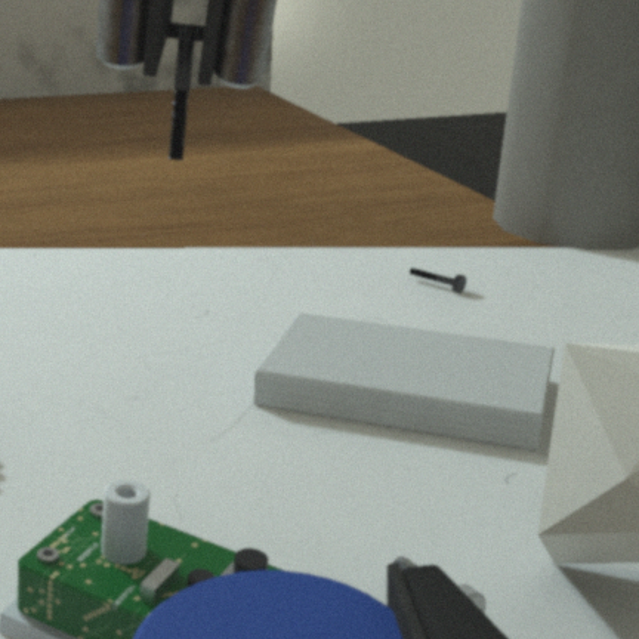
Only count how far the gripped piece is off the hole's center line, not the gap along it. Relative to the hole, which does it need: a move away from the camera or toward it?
toward
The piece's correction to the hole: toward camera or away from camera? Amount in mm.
Toward camera, 1 mm.
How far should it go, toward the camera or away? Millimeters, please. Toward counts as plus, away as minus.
+1 mm
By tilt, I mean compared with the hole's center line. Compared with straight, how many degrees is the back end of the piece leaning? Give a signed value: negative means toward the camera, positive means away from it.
+9°
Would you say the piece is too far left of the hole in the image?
No
